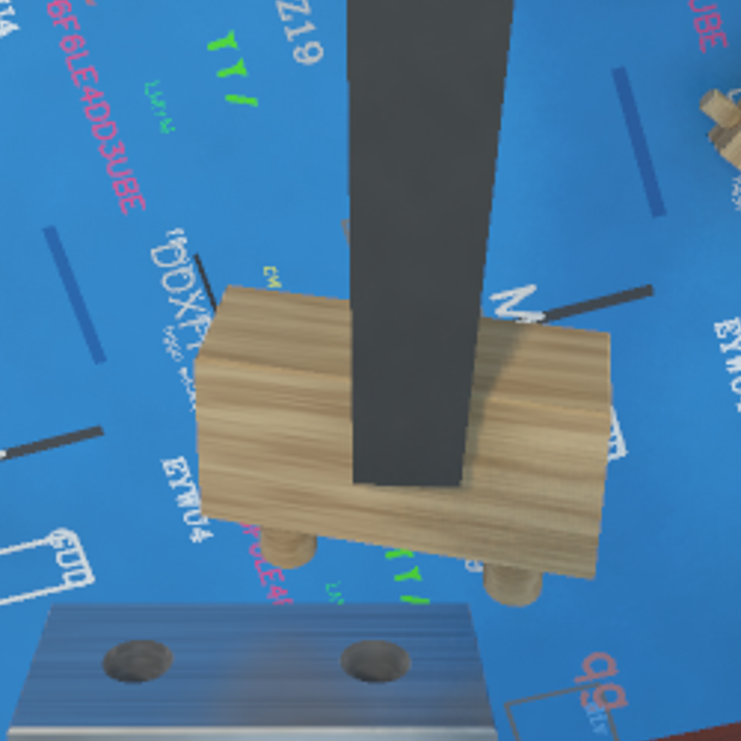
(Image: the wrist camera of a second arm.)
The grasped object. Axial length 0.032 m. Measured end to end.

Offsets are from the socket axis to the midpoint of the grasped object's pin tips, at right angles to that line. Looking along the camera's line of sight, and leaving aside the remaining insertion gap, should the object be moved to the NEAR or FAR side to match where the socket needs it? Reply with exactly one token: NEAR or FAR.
NEAR
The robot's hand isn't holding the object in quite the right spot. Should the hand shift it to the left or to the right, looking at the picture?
It should shift it to the left.
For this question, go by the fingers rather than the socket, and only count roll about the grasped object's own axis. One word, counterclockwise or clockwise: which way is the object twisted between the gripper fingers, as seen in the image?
clockwise
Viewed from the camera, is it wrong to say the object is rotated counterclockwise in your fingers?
Yes
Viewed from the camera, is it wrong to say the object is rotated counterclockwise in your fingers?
Yes
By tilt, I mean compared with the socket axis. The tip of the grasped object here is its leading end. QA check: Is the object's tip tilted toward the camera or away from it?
The tip is tilted 17.7° away from the camera.
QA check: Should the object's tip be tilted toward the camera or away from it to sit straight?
The tip should be tilted 17.7° toward the camera.
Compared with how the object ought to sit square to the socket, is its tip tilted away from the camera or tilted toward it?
Away from the camera
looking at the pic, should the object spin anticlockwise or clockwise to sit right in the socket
anticlockwise
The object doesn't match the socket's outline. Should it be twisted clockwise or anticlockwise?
anticlockwise
